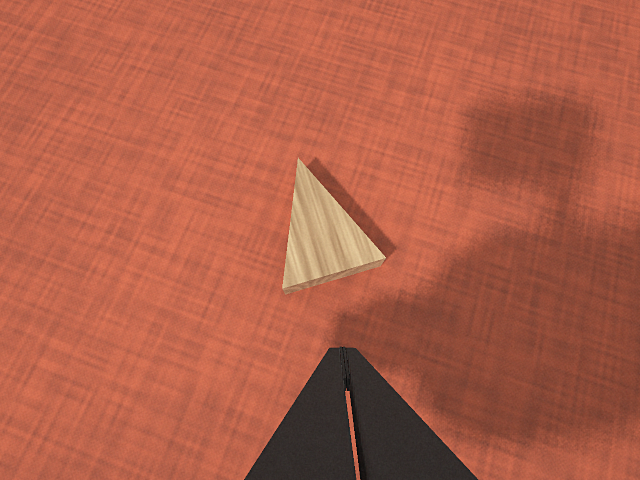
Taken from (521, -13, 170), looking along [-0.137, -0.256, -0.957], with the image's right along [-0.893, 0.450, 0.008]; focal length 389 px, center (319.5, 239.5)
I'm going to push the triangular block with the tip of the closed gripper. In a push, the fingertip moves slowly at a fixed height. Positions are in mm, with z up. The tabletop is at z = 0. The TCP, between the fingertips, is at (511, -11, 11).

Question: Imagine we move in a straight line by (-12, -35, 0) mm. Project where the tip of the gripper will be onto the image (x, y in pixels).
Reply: (329, 261)

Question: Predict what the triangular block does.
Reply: It slides along with almost no turn.
